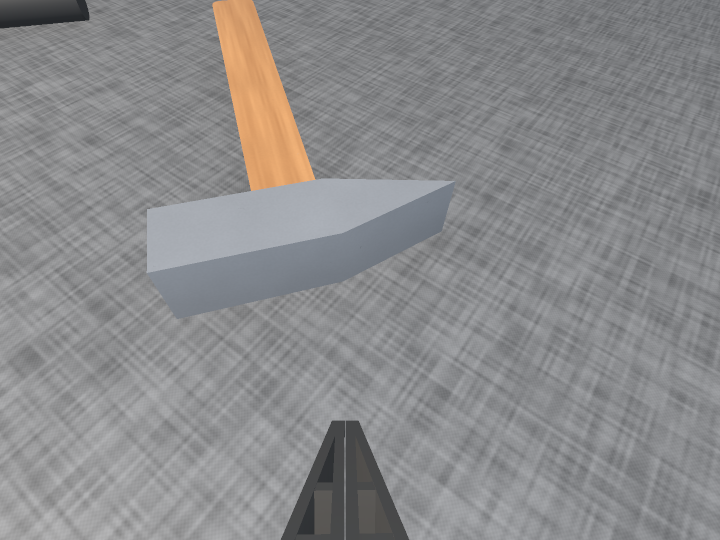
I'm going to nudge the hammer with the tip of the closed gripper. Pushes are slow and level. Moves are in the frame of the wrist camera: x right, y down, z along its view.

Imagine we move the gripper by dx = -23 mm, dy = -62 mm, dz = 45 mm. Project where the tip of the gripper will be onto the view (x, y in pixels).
(281, 201)

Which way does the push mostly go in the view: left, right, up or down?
up

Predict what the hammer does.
It slides along with almost no turn.
